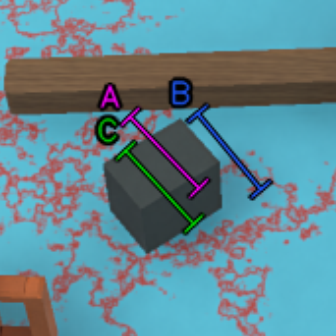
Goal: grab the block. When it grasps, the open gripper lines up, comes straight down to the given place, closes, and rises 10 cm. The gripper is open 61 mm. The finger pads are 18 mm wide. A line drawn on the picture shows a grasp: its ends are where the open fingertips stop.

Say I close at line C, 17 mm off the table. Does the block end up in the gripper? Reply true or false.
true
